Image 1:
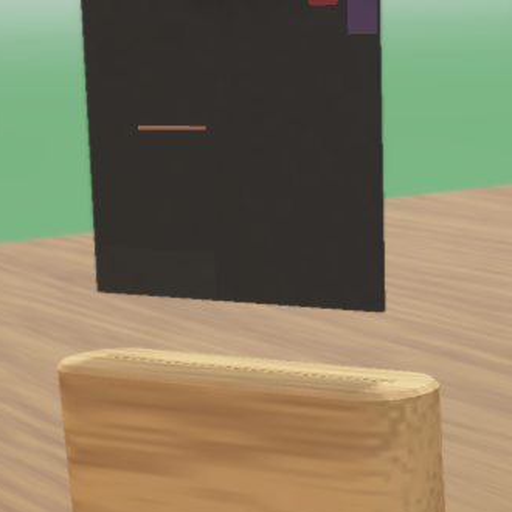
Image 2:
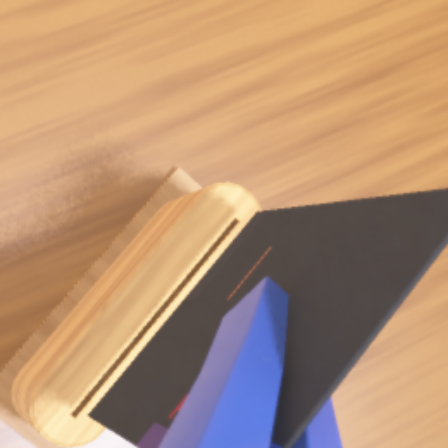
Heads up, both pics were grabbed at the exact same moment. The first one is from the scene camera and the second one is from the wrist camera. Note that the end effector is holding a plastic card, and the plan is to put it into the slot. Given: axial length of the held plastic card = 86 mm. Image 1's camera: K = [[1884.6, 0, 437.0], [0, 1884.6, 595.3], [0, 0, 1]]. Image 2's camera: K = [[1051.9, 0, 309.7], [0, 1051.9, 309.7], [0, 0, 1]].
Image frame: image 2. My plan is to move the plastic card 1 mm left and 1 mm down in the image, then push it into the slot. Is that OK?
No. Swing the plastic card's rear end 2° left and 2° up in the image, pivoting on its leading end. Then make that move, and guide it straight in.

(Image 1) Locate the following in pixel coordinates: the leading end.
[234, 301]

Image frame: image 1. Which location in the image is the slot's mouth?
[244, 367]

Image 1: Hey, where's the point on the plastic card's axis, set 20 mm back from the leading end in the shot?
[229, 164]

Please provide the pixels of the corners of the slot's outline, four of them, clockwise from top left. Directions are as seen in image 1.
[111, 356], [116, 355], [390, 379], [385, 381]

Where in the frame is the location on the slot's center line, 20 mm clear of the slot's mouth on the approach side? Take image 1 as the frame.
[234, 233]

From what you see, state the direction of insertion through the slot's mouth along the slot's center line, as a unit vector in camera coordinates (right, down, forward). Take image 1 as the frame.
[0.04, 0.95, 0.31]

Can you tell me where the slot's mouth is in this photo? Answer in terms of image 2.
[157, 315]

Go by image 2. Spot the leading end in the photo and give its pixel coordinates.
[175, 311]

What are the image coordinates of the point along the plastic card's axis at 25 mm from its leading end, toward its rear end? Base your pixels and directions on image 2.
[215, 317]

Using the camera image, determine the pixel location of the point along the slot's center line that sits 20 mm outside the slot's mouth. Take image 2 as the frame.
[182, 315]

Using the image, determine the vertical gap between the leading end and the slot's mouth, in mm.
10 mm

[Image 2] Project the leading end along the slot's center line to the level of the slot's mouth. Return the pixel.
[164, 311]

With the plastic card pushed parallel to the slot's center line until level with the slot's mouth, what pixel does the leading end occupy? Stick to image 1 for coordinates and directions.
[239, 366]

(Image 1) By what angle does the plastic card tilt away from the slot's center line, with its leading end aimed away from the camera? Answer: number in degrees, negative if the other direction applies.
-3

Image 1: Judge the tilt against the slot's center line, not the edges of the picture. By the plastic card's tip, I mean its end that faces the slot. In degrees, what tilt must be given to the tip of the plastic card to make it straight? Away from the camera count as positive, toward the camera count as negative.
+3°
